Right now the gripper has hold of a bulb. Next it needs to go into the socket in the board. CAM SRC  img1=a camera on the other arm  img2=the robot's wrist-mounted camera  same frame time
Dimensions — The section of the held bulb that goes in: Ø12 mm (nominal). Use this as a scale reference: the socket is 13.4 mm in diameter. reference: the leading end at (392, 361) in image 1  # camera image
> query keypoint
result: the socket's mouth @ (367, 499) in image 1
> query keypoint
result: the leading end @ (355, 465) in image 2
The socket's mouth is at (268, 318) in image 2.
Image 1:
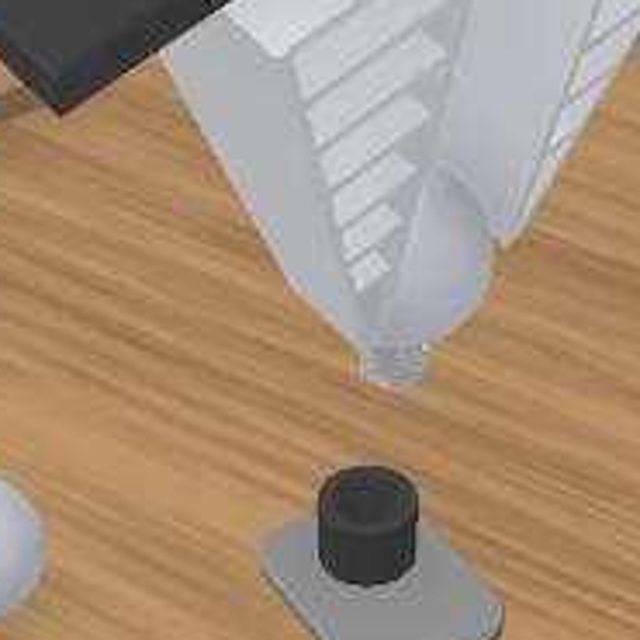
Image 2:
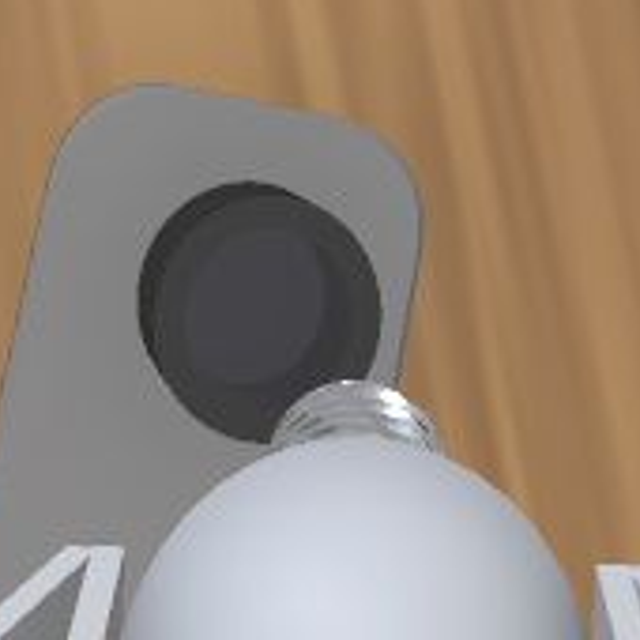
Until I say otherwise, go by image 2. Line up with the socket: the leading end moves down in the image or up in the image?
up
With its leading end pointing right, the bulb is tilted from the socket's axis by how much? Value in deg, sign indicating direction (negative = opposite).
+10
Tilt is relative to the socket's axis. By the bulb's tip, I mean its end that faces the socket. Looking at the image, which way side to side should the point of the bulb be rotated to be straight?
Left
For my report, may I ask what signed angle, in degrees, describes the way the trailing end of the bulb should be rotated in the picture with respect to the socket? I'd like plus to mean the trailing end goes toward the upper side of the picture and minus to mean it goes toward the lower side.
+15°
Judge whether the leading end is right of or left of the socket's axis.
right
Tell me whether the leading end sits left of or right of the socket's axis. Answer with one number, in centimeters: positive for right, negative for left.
+0.1
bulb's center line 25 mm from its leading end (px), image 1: (403, 266)
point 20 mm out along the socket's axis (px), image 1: (368, 410)
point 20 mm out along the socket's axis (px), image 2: (311, 357)
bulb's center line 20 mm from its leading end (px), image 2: (354, 631)
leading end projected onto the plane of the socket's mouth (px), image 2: (277, 382)
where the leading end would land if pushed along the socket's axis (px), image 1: (389, 510)
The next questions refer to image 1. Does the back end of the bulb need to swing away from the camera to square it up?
Yes
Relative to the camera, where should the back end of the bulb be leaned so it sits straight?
Away from the camera
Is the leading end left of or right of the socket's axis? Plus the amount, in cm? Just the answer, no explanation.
right, 0.4 cm
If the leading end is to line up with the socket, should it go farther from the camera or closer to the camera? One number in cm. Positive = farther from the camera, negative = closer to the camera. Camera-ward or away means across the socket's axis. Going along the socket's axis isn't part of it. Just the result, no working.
+0.3
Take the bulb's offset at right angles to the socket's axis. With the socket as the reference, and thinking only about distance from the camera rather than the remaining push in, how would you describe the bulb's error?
Closer to the camera than the target
